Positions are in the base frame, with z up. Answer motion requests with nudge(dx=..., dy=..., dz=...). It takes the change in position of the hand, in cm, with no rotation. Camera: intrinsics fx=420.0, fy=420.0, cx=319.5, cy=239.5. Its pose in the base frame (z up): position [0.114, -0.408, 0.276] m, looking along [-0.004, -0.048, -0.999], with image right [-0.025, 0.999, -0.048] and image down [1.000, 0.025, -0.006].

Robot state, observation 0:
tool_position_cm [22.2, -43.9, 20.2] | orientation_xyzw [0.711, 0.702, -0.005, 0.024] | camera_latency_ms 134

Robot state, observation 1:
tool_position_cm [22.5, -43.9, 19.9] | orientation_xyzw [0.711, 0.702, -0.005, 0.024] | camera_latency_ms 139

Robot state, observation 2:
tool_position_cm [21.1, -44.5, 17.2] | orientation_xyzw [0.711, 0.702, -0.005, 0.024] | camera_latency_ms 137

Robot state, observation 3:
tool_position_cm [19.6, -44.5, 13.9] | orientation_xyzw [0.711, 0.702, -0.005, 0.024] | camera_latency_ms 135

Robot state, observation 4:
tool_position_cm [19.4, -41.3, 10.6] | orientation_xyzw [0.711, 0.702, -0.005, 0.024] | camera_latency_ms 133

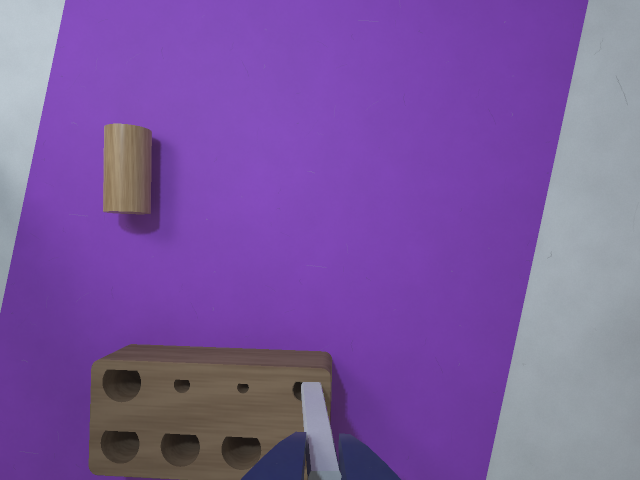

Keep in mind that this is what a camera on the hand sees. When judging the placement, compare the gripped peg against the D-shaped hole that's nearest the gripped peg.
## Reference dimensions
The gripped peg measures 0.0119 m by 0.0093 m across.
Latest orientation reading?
[0.711, 0.702, -0.005, 0.024]

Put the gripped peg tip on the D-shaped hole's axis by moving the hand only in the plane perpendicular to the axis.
nudge(dx=0.2, dy=-0.4, dz=0.0)
